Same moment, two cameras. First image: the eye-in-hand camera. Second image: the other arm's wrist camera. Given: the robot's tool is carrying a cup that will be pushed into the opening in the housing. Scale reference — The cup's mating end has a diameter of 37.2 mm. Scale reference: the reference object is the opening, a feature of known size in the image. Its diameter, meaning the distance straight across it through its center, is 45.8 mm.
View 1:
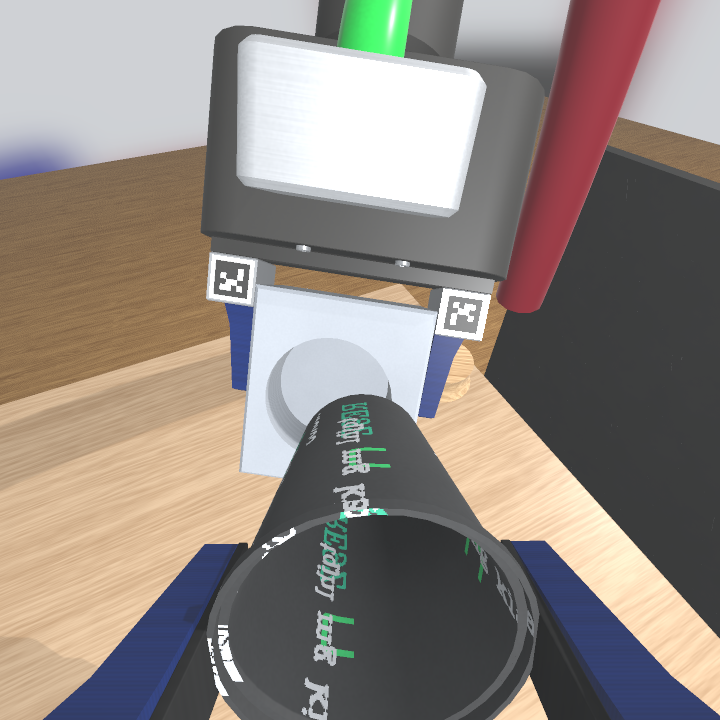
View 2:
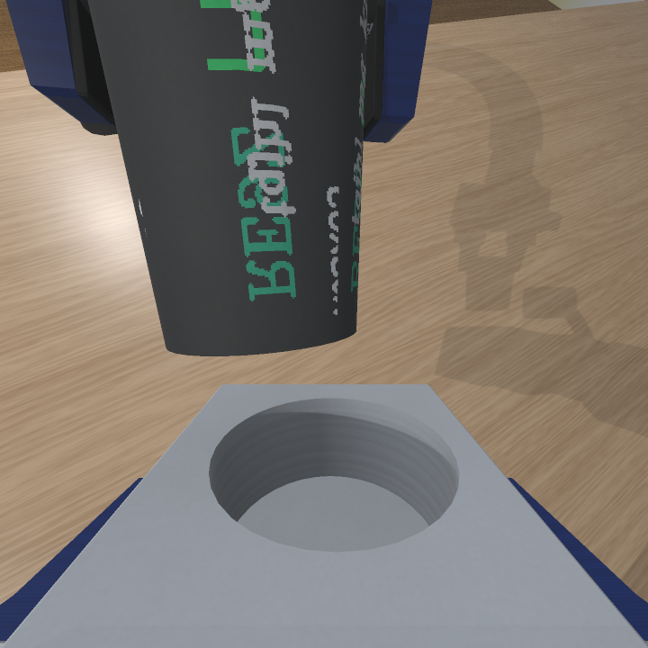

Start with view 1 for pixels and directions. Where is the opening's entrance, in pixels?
(328, 400)
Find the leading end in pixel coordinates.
(361, 450)
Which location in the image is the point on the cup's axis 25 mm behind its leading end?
(365, 504)
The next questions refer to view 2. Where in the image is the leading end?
(266, 334)
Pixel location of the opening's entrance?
(332, 447)
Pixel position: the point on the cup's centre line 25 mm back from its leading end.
(255, 208)
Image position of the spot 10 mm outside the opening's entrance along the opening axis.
(333, 399)
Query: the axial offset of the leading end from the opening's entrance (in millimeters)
21 mm
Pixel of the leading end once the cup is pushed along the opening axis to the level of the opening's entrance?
(269, 428)
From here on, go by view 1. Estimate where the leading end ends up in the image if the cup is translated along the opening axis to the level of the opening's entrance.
(362, 424)
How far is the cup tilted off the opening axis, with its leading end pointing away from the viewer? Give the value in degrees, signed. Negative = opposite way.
-3
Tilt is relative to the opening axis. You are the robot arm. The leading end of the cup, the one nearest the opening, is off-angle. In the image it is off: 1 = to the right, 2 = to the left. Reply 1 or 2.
2
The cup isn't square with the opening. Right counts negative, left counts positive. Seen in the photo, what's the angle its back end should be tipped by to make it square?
4°
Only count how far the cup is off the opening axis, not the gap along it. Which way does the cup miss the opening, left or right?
right
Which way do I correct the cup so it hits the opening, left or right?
left
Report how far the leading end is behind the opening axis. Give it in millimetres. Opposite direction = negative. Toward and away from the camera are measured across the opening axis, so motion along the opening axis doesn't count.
7
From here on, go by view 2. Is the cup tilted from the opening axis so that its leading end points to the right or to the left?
Right
